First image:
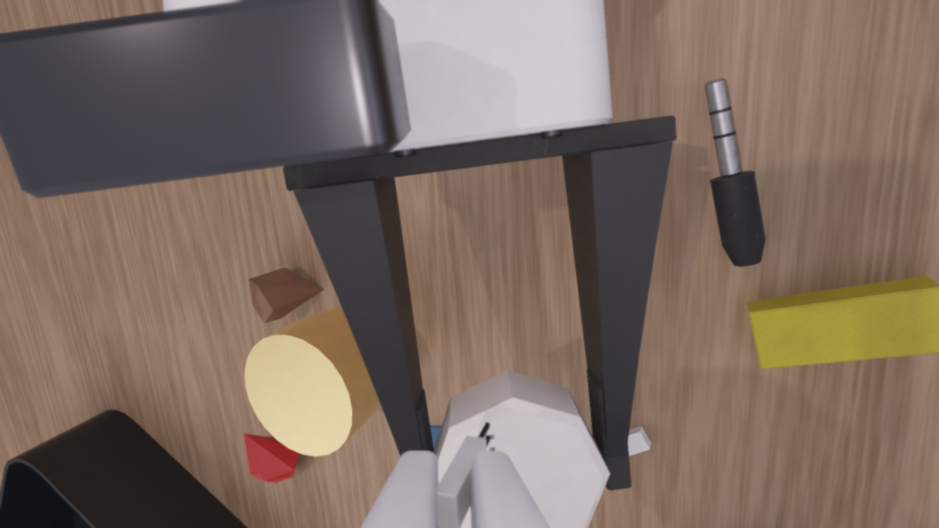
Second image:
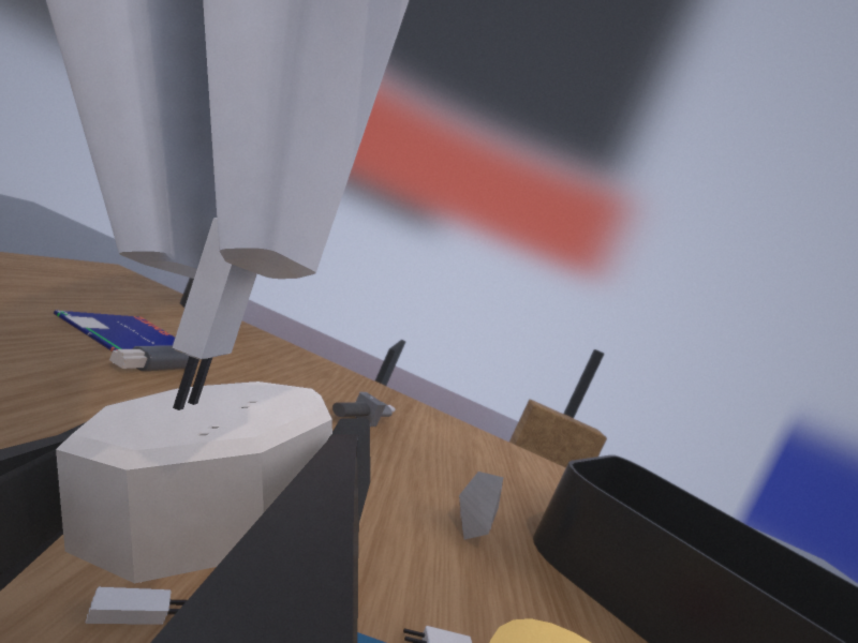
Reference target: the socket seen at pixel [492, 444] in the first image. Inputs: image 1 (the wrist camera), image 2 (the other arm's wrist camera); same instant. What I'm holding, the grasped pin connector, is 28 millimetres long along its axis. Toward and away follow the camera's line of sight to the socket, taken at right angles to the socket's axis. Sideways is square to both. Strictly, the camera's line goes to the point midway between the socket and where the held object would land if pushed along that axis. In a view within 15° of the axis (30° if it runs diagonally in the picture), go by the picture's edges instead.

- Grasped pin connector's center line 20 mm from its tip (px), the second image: (226, 279)
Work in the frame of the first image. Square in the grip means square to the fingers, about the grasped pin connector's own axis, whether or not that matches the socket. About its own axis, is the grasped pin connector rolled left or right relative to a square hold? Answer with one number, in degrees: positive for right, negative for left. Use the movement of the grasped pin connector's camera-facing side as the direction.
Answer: -4
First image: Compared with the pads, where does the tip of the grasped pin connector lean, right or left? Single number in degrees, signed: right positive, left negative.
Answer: 20
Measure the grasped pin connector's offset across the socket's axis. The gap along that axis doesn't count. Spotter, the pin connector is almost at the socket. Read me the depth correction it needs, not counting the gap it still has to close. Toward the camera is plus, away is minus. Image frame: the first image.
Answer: -7.3 mm
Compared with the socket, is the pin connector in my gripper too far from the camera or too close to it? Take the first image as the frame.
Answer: It's too close to the camera.
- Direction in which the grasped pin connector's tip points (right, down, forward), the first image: [0.32, -0.27, 0.91]
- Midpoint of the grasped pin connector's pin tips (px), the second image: (185, 405)
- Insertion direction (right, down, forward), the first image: [-0.01, -0.20, 0.98]
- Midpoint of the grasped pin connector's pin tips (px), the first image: (488, 430)
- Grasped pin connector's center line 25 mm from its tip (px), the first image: (451, 501)
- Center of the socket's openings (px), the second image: (209, 430)
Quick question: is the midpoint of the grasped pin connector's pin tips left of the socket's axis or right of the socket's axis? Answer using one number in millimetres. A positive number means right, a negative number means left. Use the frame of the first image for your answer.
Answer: -0.6
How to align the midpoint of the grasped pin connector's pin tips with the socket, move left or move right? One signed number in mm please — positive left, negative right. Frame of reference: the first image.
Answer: -0.6
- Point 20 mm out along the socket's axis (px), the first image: (496, 493)
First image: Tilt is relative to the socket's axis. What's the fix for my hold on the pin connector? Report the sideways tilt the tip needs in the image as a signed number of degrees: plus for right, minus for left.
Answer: -19°
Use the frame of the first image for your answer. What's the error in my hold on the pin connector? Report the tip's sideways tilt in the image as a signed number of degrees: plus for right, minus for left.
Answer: 19°
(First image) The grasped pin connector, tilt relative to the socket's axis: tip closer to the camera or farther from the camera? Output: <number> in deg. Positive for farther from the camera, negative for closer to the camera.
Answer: -3
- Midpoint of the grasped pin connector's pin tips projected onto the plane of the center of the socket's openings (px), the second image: (187, 446)
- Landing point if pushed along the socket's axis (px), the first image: (487, 417)
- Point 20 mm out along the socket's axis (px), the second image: (202, 311)
